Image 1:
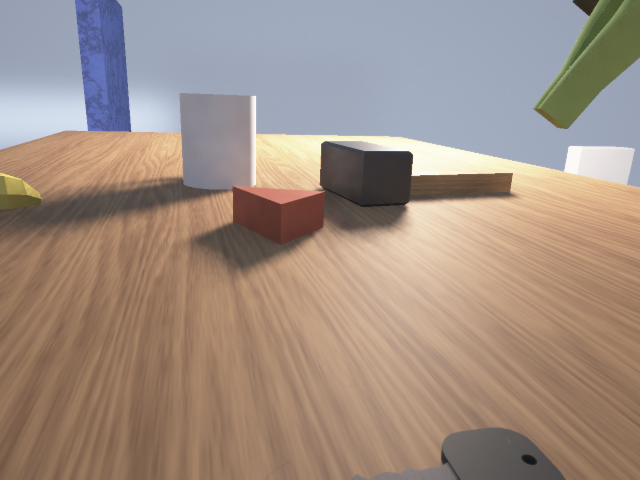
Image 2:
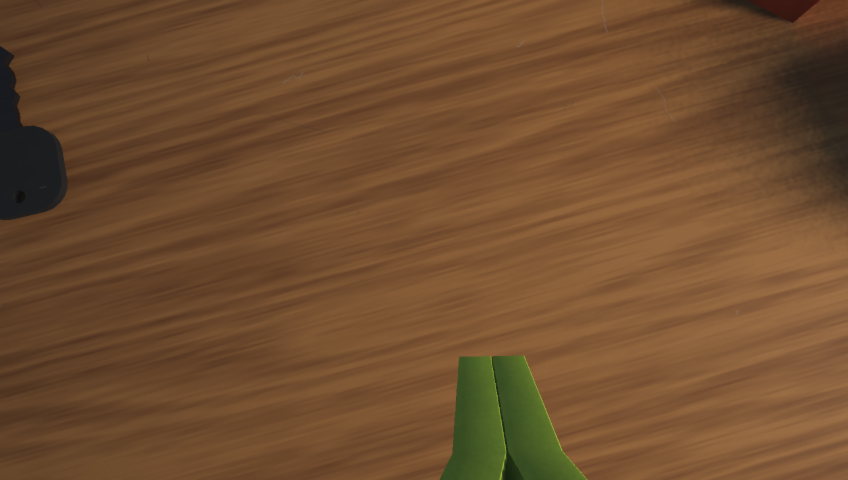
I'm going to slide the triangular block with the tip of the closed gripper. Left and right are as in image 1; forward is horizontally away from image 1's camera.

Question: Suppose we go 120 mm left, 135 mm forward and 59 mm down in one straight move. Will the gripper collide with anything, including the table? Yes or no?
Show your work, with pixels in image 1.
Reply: Path of the gripper's tip: [549, 118] to [310, 180]
Height above the table: 90 mm to 32 mm
Nothing is in the way.
Answer: No
